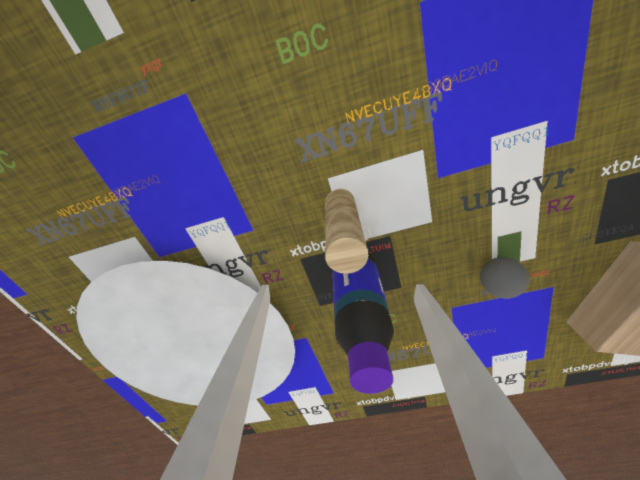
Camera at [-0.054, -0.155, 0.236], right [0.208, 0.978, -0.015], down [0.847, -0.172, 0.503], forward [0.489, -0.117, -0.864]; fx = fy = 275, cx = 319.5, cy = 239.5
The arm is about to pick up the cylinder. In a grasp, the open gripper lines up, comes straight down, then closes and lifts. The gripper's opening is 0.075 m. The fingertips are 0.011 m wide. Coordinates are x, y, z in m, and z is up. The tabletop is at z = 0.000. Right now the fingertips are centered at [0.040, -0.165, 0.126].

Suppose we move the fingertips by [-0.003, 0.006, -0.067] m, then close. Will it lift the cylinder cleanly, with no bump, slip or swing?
Yes

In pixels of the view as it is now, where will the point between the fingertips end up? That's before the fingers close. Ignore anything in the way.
[344, 224]

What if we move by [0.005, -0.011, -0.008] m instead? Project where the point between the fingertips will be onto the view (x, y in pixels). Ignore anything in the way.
[322, 291]

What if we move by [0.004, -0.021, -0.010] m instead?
[305, 289]

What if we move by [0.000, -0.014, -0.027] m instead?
[315, 265]

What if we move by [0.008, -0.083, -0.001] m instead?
[200, 322]
